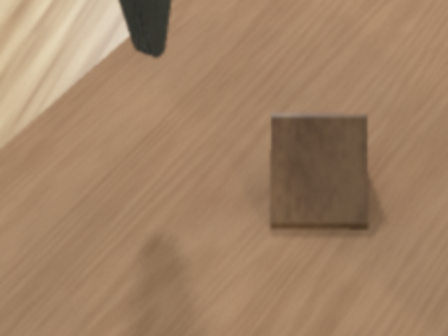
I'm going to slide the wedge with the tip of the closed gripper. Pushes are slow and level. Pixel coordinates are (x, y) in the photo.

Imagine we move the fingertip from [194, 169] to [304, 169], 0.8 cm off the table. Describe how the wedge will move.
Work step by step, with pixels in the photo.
In the photo, it goes mostly right.
The center of mass is at [318, 169].
The push's line passes through the center of mass.
Pushing right, through the center of mass, slides it with almost no turn.
Answer: It slides along with almost no turn.
